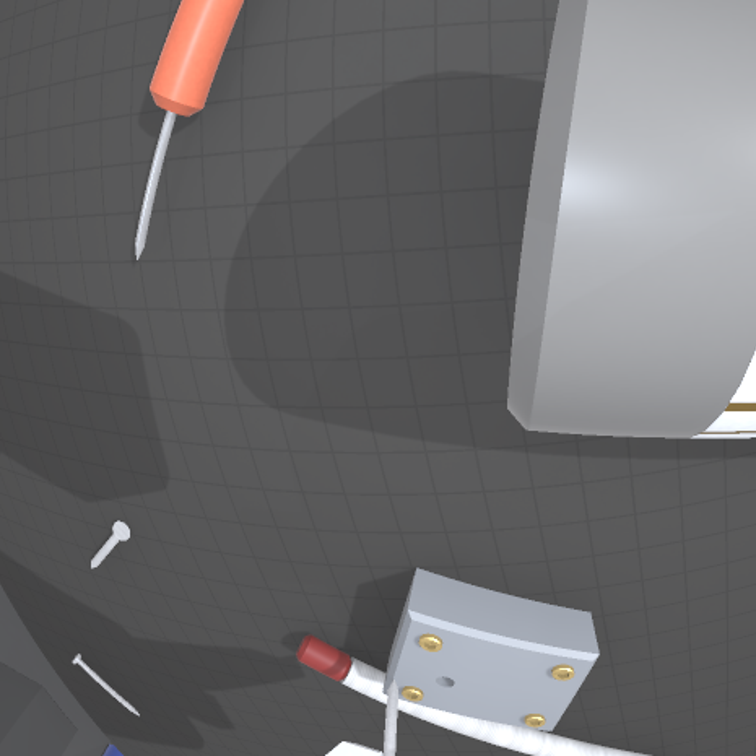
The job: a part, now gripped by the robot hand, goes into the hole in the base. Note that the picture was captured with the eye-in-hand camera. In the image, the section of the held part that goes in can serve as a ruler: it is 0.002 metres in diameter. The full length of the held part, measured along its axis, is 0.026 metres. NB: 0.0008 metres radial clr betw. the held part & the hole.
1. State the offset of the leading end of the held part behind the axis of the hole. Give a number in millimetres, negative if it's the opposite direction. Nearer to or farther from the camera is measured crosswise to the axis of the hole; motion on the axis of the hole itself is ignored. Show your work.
Tip at (394, 679), hole at (445, 681)
Gap along the axis ≈ 0.2 mm
Pushed straight in, it lands at (394, 679)
Its miss has a component of 8.5 px away from the viewer
Scale that way ≈ 2.75 px/mm
Offset = 8.5 / 2.75 = 3.1 mm
Final answer: 3.1

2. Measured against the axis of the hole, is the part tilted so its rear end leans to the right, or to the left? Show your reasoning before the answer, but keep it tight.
Tip at (394, 679)
10 mm back along its center line: (391, 717)
If it were straight, that would be at (387, 717)
The difference has a component of 3.7 px to the right
At about 5.66 px/mm, that's 3.7 / 5.66 = 0.7 mm
Its rear end leans asin(0.7 / 10) = 4° that way, so its tip points to the left
Final answer: right
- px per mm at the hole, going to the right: 5.3
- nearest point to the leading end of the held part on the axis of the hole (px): (445, 682)
